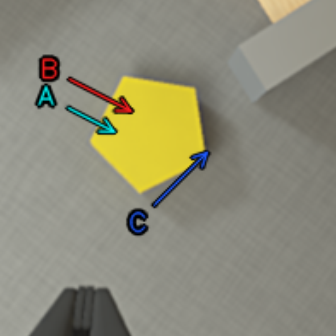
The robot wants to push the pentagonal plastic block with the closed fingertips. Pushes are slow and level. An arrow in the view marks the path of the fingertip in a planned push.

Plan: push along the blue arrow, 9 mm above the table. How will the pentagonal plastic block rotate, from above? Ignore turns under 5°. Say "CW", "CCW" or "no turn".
CCW
